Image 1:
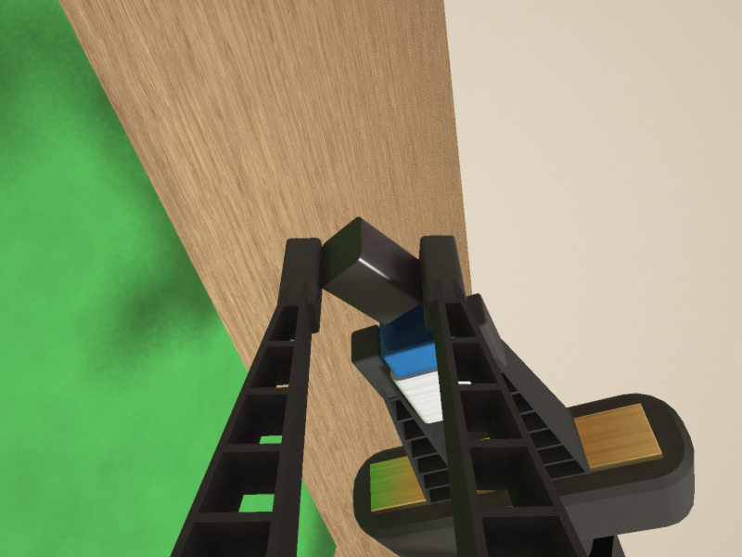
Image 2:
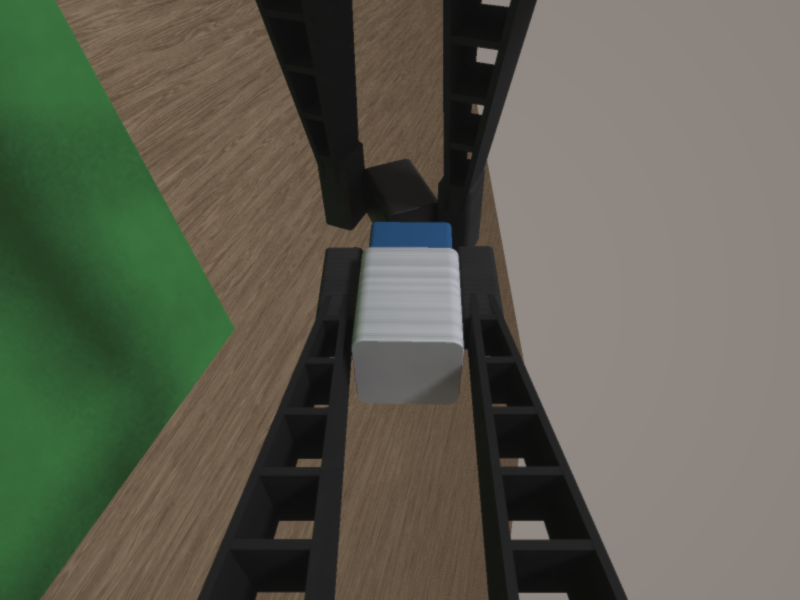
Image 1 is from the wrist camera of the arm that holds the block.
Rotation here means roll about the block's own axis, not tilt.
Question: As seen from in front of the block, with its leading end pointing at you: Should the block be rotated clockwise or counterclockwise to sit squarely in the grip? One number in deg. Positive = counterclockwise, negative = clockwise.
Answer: 1
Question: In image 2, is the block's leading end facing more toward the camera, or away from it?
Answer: Toward
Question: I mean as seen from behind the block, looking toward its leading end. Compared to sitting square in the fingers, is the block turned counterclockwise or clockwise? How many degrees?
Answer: 1° counterclockwise
